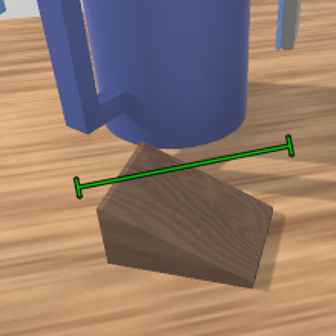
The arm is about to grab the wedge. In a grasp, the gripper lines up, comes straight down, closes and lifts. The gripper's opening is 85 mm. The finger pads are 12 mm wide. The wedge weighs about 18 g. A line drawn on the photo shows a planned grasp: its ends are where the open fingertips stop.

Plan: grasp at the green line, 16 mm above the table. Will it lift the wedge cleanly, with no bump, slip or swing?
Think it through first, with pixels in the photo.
Open fingertips: (77, 187) and (290, 145)
Way in: clear.
The fingers overlap it by 9 mm from their tips.
They meet a corner or a slope.
That's too steep for friction to hold.
Answer: No.
